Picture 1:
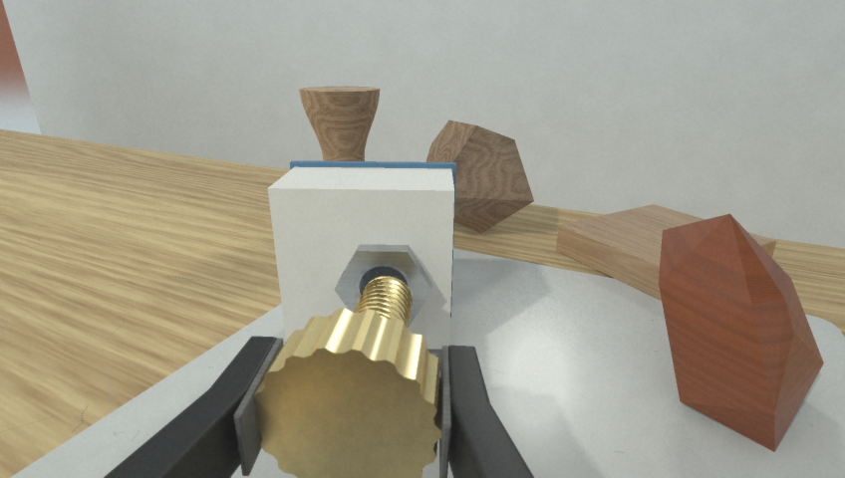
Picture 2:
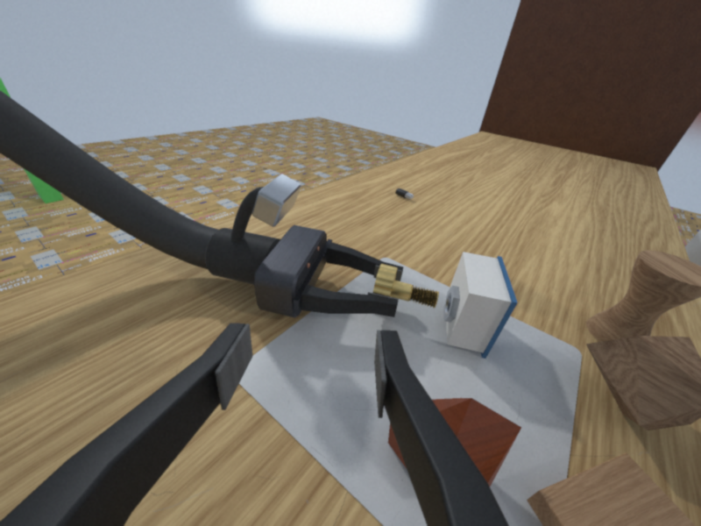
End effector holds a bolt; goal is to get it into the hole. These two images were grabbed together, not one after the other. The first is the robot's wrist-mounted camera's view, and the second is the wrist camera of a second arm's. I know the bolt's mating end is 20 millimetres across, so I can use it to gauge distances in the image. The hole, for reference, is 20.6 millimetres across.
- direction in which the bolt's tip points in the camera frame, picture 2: [0.95, 0.24, -0.19]
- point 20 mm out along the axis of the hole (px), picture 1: (377, 315)
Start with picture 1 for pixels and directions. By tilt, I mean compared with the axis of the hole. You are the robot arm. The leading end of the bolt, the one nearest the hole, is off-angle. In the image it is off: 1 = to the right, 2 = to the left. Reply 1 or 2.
1
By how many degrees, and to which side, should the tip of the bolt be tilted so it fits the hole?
3° to the left
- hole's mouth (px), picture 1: (383, 290)
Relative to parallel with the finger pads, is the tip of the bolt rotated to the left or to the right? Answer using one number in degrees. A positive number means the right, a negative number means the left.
+3
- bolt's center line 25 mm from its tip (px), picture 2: (414, 294)
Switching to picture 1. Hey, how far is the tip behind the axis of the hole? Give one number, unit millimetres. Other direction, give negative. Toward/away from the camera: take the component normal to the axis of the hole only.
-4.6
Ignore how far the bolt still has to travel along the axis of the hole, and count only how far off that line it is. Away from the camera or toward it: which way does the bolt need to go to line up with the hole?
away
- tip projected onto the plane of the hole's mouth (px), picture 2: (449, 302)
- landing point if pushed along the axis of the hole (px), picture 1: (390, 281)
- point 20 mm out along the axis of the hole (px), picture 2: (429, 299)
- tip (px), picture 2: (436, 299)
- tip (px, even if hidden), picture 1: (387, 297)
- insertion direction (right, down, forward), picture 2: [0.97, 0.20, -0.14]
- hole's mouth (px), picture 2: (448, 303)
